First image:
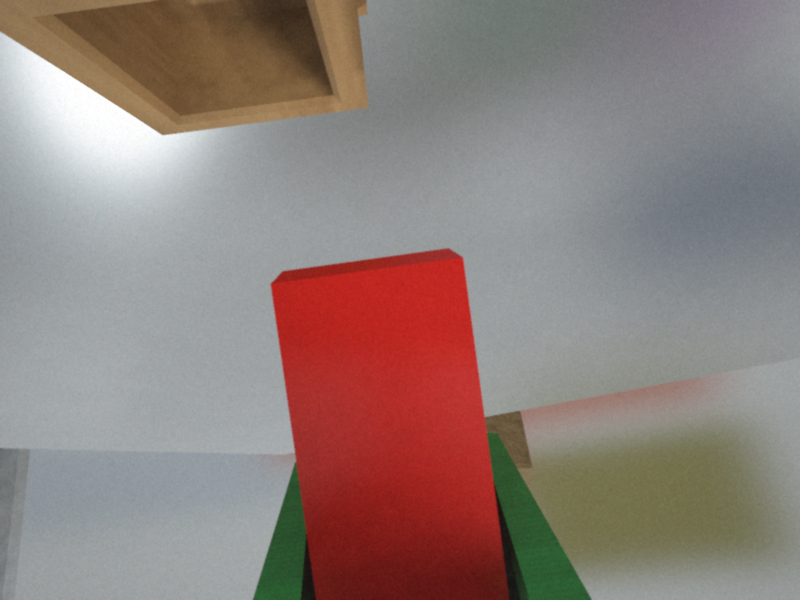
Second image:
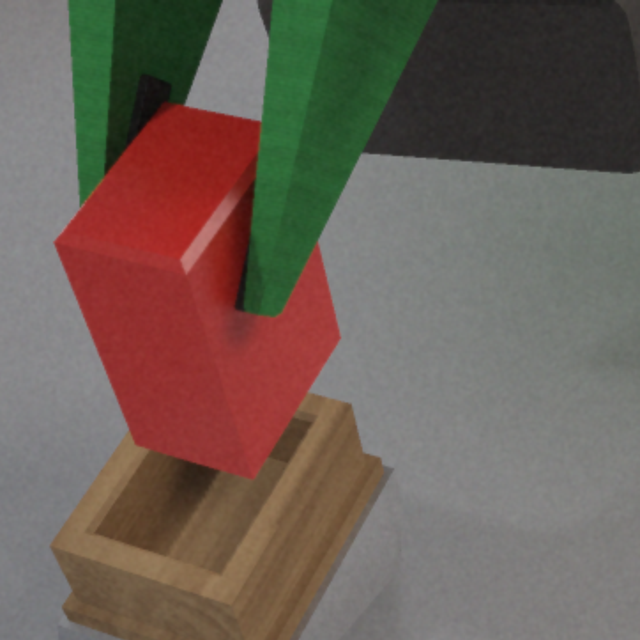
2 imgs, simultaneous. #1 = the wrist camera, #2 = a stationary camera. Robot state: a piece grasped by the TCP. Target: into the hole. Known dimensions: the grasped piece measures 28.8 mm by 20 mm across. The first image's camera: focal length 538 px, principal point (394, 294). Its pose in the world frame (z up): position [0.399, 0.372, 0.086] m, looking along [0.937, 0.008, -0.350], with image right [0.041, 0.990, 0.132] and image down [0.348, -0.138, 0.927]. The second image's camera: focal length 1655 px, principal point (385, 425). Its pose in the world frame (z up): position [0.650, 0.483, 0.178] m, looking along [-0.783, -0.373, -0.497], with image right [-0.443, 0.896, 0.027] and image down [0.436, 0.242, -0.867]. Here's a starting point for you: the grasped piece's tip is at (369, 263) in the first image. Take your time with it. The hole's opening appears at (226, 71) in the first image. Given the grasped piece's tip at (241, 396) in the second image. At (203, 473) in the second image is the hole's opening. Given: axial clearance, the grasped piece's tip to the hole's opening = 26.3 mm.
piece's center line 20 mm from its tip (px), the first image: (391, 415)
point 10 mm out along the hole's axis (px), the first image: (238, 150)
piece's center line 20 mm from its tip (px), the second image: (212, 303)
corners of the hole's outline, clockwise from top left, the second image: (189, 385), (311, 418), (218, 570), (92, 529)
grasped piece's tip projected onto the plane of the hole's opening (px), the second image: (275, 502)
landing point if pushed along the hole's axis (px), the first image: (341, 60)

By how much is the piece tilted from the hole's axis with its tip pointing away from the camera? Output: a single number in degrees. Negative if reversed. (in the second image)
0

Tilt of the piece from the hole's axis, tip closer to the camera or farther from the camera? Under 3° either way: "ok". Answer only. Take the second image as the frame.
ok

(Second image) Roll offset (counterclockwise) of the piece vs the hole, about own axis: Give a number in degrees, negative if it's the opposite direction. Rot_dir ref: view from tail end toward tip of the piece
0

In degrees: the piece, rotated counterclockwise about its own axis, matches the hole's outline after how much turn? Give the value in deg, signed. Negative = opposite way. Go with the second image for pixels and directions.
0

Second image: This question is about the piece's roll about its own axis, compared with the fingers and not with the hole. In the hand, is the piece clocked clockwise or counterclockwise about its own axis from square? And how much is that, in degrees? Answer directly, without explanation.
0°

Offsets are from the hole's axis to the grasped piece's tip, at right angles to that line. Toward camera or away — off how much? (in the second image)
10.9 mm toward the camera.

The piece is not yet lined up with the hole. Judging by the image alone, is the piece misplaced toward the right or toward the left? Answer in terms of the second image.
Toward the right

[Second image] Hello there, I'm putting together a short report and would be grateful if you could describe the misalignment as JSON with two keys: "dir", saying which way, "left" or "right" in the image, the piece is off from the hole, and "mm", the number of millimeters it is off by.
{"dir": "right", "mm": 9.6}

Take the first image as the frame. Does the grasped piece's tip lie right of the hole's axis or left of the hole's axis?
right
